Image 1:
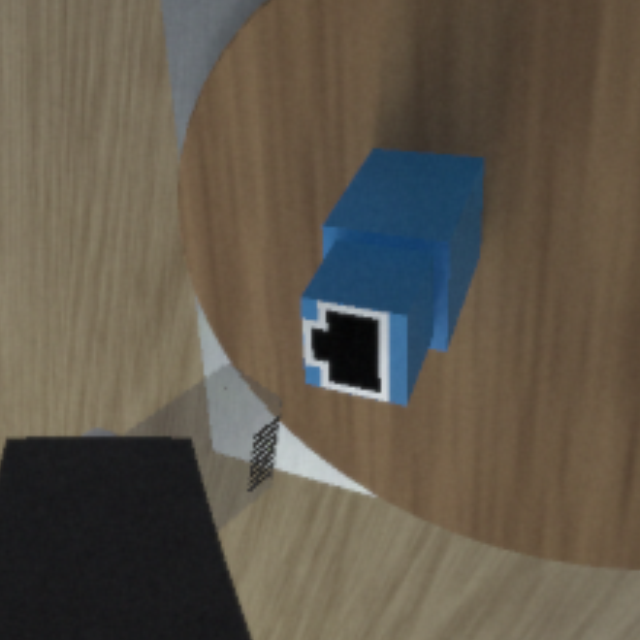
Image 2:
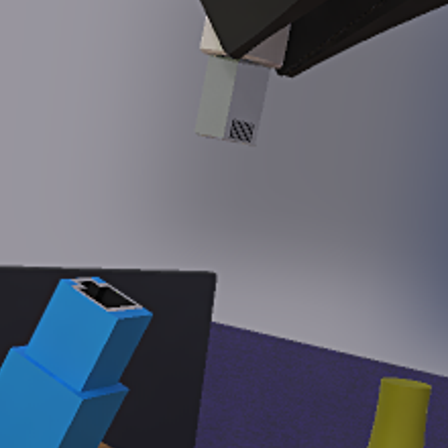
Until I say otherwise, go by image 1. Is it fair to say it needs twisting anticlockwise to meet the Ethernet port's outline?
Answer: Yes

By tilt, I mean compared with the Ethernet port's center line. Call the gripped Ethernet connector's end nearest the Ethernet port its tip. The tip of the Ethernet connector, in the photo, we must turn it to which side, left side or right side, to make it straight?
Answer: left

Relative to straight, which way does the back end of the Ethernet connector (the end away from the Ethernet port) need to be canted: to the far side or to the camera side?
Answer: Camera side

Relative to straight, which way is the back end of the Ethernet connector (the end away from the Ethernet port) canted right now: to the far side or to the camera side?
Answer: Far side

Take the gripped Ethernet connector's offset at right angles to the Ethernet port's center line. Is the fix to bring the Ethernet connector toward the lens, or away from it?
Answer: Away from the lens, 14.2 mm.

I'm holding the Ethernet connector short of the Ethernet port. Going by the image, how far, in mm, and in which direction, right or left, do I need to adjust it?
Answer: 6.1 mm, right
